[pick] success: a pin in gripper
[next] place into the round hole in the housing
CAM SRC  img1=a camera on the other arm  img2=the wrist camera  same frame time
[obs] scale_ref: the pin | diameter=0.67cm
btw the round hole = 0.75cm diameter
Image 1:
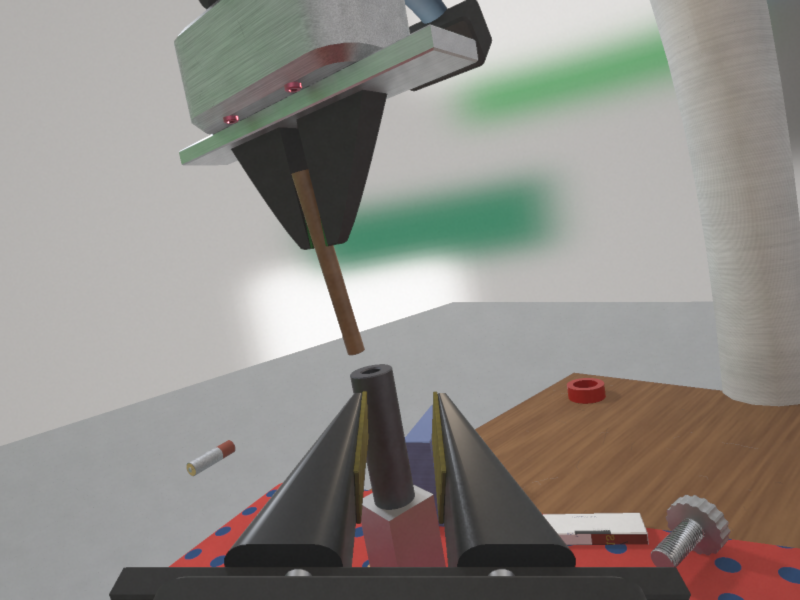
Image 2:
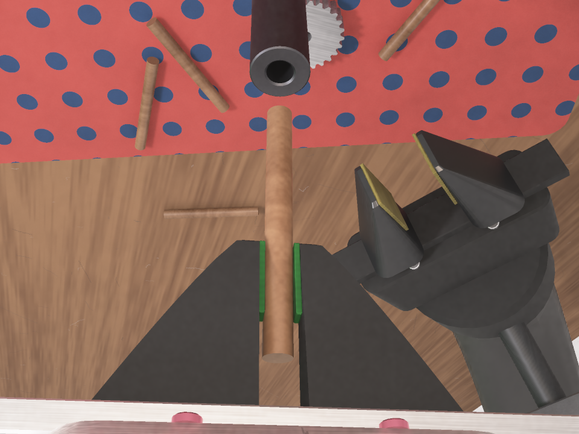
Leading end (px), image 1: [356, 351]
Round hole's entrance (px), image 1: [370, 370]
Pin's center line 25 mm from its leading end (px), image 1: [336, 288]
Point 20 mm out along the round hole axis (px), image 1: [361, 320]
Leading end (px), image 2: [279, 113]
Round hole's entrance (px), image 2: [280, 73]
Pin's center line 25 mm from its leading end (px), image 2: [278, 191]
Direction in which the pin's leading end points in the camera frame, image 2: [0.00, -0.85, 0.52]
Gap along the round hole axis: 9.4 mm
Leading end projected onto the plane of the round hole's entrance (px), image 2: [279, 91]
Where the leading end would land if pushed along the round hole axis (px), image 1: [360, 375]
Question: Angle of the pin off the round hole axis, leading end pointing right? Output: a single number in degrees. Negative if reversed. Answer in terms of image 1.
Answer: 6
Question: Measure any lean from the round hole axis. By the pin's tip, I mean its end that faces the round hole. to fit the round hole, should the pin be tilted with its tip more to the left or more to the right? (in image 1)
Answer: left
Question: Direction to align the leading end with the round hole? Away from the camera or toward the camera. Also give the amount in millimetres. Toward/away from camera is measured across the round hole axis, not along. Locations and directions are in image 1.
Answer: 4.6 mm away
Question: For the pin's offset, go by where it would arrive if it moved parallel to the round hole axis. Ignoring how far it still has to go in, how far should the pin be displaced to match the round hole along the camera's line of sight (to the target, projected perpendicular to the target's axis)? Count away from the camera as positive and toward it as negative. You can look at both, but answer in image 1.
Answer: +4.6 mm
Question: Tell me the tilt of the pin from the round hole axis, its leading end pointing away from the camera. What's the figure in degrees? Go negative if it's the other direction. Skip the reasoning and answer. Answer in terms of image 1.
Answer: 6
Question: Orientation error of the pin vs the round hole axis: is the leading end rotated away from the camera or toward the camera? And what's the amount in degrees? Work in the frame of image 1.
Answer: 6° away
